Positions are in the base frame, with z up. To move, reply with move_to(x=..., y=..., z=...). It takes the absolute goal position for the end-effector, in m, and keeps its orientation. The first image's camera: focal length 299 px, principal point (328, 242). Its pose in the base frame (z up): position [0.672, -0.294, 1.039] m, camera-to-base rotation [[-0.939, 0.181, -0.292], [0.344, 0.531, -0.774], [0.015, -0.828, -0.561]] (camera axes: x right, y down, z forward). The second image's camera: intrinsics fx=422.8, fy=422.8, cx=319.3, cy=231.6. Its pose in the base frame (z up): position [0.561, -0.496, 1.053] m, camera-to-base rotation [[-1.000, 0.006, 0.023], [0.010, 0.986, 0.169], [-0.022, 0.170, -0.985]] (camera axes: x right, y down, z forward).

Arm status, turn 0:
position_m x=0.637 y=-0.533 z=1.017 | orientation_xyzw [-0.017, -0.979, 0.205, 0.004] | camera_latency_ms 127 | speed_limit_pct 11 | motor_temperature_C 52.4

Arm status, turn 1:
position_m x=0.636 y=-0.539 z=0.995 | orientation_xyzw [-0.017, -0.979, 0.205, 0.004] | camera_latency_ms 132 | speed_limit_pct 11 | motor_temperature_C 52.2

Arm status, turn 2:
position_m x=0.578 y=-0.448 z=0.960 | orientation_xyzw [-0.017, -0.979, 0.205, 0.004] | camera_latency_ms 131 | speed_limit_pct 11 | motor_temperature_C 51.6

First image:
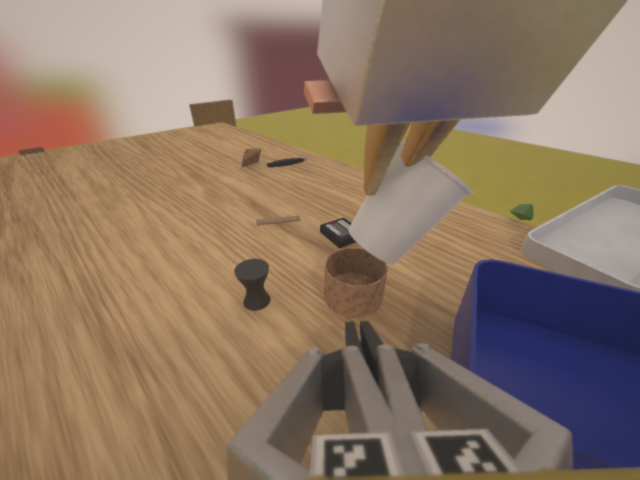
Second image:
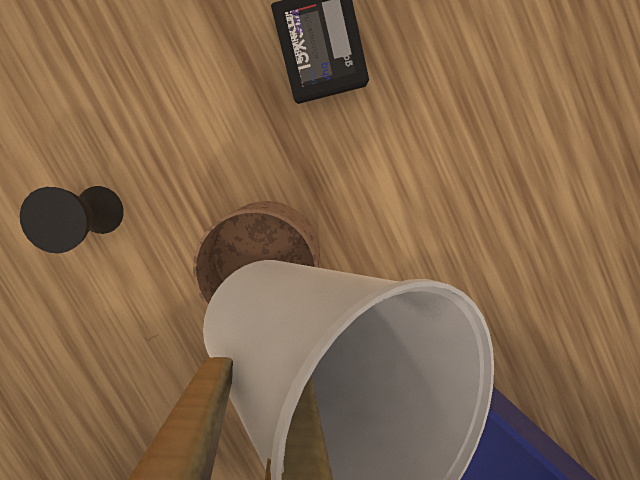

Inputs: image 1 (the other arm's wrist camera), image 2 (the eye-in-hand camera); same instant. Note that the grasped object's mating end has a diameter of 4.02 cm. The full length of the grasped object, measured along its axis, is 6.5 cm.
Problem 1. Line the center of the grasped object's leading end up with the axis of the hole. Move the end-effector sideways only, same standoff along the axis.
move_to(x=0.584, y=-0.458, z=0.960)
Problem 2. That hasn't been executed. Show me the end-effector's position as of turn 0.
x=0.637 y=-0.533 z=1.017
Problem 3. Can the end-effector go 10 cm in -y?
move_to(x=0.578, y=-0.548, z=0.960)
